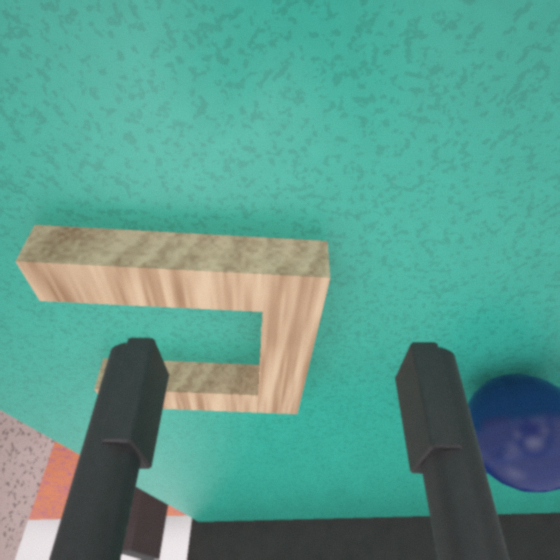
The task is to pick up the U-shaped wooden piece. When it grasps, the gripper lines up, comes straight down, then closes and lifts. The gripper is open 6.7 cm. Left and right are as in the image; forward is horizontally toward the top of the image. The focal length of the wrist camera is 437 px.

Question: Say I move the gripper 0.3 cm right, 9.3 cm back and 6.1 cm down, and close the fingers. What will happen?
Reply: It's held firmly, and lifts cleanly.

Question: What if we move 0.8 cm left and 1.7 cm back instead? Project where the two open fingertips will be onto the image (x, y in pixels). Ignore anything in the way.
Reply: (148, 383) and (363, 386)

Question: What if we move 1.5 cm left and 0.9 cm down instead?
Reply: (119, 327) and (346, 331)

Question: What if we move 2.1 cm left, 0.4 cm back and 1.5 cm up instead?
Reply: (75, 414) and (327, 418)

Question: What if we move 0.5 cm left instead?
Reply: (146, 356) and (385, 360)

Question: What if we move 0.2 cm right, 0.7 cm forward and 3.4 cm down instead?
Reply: (184, 252) and (395, 255)

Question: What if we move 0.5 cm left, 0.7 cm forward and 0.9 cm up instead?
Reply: (133, 375) and (395, 379)

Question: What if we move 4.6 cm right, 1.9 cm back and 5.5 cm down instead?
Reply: (315, 258) and (487, 260)
